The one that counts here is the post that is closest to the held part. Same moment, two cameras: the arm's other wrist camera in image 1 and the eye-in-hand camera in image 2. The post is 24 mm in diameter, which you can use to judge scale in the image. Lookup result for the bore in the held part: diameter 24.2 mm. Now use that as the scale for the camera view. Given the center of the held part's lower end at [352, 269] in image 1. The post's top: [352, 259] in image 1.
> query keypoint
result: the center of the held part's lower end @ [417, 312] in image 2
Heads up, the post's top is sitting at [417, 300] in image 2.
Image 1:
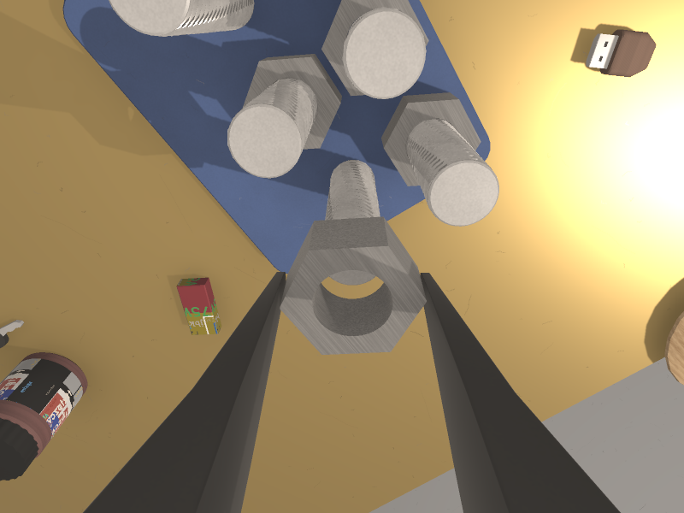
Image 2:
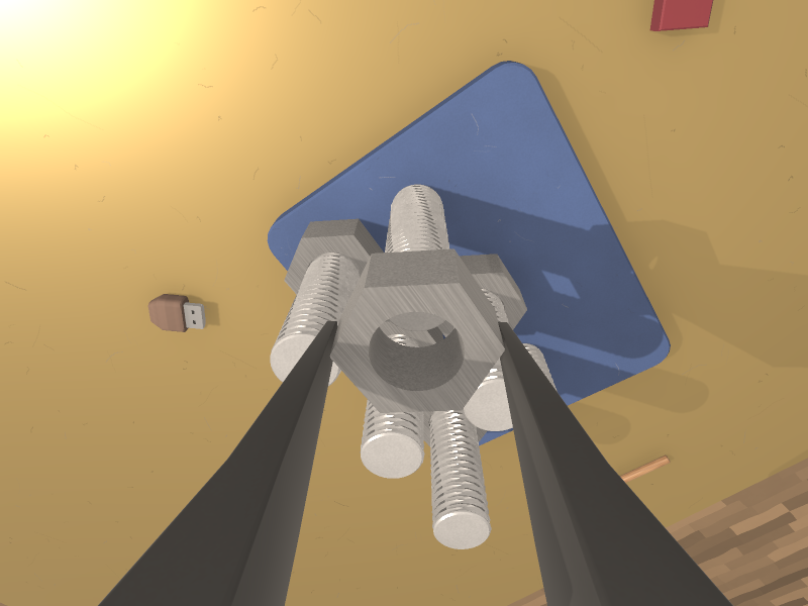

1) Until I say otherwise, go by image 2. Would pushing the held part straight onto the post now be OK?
Yes. It's lined up and straight, so guide it straight on.
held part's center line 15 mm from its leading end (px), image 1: [352, 294]
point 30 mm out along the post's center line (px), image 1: [352, 309]
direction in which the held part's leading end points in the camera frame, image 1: [0.02, -0.49, 0.87]
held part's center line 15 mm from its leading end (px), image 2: [416, 341]
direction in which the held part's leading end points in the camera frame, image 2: [0.03, -0.49, 0.87]
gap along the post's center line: 7.3 mm
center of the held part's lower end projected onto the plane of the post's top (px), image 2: [417, 300]
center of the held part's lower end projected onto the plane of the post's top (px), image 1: [352, 259]
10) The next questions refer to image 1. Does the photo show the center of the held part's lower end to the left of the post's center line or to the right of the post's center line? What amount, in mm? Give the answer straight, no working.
0.0 mm
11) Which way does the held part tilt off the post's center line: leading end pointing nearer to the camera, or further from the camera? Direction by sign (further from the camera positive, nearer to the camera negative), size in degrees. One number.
0
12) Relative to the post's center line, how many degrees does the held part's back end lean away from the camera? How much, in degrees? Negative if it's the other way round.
0
